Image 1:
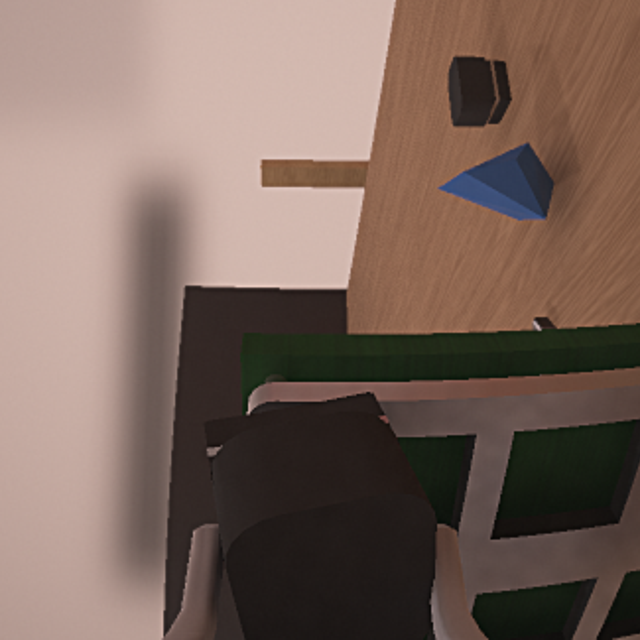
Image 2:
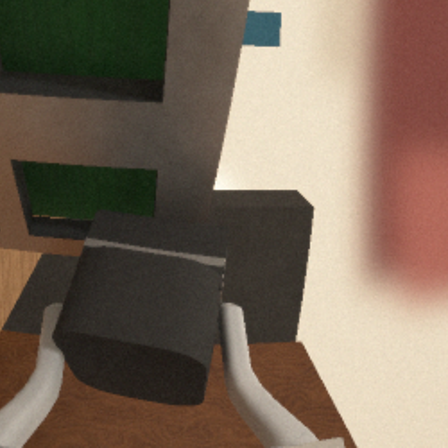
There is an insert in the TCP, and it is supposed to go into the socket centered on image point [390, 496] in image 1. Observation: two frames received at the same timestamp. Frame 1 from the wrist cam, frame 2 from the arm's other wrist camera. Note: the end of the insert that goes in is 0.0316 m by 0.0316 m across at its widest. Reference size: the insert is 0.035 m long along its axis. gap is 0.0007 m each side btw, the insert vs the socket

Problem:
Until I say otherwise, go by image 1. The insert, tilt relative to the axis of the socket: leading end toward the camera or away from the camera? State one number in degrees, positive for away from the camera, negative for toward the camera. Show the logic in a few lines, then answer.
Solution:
If it were straight, the insert would be seen about 41° from end-on
It's seen about 42° from end-on
Its rear end leans 42 - 41 = 1° away from the camera, so its leading end points toward the camera
=> -1

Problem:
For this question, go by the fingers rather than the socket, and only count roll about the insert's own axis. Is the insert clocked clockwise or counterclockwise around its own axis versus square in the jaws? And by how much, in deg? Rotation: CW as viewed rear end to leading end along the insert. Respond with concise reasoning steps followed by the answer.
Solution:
Across its leading end, its midline runs from x=220, y=479 to x=370, y=451
Square in the fingers, that would run from x=219, y=475 to x=370, y=455
So it's rolled about 4° counterclockwise
=> Counterclockwise, 4°

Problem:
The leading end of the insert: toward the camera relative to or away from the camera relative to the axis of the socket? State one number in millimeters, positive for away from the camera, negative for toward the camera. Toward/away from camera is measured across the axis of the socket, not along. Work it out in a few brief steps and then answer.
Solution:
Image 1: leading end at x=296, y=466, socket at x=390, y=496
Image 2: leading end at x=165, y=250, socket at x=86, y=207
Let g be the gap along the axis, d the offset away from image 1's camera, and s the offset to the right in image 1
s ≈ -18.3 mm
In image 1 it looks -8.8 mm out along the axis: 0.7 g + 0.72 d + 0.06 s = -8.8
In image 2 it looks 8.9 mm out along the axis: 0.83 g - 0.54 d + 0.13 s = 8.9
Solving: g = 4.1 mm, d = -14.6 mm
=> -14.6

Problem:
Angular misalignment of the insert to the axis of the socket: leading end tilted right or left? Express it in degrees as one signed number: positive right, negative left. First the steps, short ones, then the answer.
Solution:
Leading end at x=296, y=466
30 mm back along its center line: x=332, y=578
If it were straight, that would be at x=297, y=581
The difference has a component of 34.7 px right
At about 6.19 px/mm, that's 34.7 / 6.19 = 5.6 mm
Its rear end leans asin(5.6 / 30) = 11° that way, so its leading end points left
=> -11

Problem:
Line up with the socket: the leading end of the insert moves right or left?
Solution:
Right

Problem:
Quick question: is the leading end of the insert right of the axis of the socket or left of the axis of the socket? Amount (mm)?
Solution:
Left, 18.3 mm

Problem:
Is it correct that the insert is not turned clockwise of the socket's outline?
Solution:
Yes

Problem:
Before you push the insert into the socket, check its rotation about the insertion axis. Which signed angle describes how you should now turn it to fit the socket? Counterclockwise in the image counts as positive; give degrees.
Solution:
-6°
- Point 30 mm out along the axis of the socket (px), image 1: x=408, y=604
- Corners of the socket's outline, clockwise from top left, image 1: x=313, y=438, x=476, y=434, x=456, y=542, x=310, y=548
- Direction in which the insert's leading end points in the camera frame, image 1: [-0.23, -0.25, 0.94]
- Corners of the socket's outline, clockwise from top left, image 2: x=10, y=159, x=157, y=169, x=151, y=244, x=29, y=235
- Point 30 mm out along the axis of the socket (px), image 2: x=71, y=320
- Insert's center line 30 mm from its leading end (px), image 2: x=138, y=357
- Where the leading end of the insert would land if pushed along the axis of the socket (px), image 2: x=165, y=237
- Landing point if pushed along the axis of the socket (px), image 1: x=296, y=453
